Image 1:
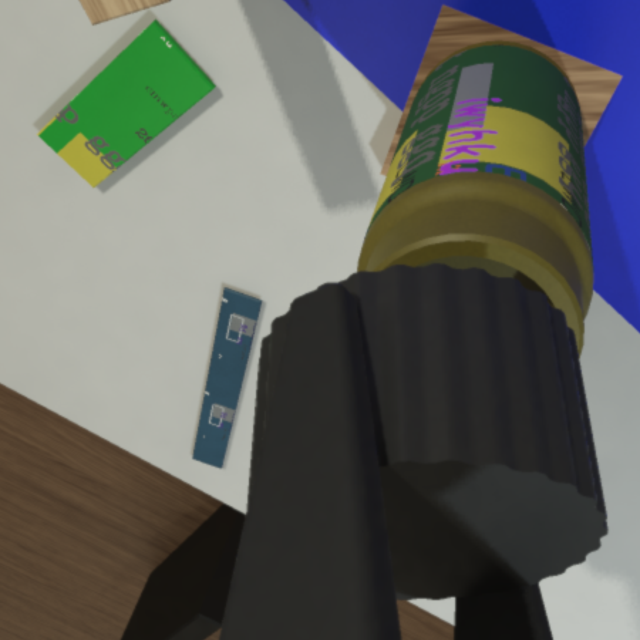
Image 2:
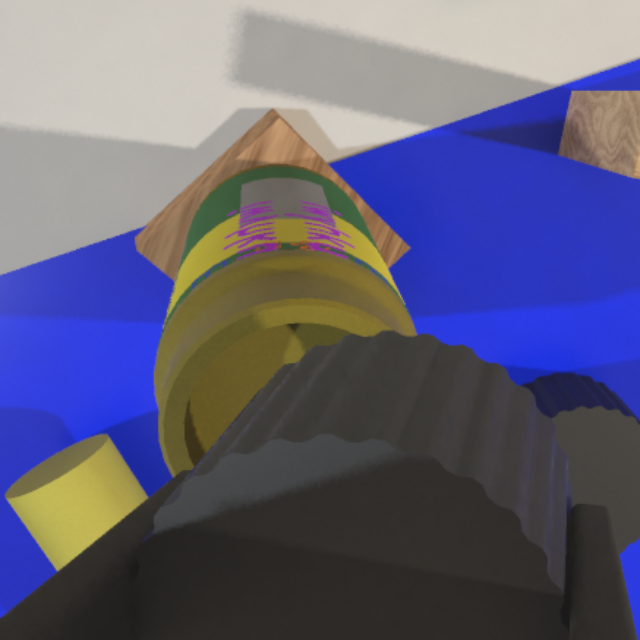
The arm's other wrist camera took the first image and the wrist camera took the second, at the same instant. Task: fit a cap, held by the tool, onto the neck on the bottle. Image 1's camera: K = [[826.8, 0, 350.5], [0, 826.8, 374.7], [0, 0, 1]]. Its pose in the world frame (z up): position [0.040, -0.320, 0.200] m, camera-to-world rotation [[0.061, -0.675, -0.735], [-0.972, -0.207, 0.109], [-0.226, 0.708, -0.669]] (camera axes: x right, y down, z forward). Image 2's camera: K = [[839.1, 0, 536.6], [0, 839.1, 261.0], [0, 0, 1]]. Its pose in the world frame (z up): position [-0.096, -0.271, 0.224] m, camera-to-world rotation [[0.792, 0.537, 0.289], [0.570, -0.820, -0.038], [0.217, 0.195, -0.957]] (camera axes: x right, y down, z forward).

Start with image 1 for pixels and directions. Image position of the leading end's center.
(416, 366)

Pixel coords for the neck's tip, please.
(464, 338)

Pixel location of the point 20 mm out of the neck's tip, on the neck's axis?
(455, 404)

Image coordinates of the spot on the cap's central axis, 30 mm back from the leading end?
(423, 540)

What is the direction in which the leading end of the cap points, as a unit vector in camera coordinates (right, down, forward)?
[0.01, -0.84, 0.55]

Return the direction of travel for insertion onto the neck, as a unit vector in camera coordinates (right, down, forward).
[0.18, -0.61, 0.77]

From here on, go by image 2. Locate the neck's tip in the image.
(299, 422)

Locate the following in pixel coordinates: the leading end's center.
(401, 489)

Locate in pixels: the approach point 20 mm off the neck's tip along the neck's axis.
(306, 484)

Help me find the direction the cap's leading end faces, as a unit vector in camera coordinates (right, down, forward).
[0.05, -0.29, 0.96]

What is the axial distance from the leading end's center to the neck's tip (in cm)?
2.52 cm

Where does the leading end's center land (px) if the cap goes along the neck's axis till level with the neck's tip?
(378, 412)

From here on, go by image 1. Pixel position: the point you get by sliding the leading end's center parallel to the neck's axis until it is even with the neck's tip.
(432, 284)

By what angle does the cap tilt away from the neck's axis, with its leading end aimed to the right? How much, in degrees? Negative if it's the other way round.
-11

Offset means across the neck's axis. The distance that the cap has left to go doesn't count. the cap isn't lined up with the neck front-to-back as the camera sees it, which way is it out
forward, toward the camera

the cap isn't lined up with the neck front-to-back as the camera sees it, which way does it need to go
back, away from the camera

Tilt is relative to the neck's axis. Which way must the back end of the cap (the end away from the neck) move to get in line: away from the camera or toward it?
Toward it

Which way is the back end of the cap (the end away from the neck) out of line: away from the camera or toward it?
Away from the camera

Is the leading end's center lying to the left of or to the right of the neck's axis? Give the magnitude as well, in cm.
left, 0.76 cm
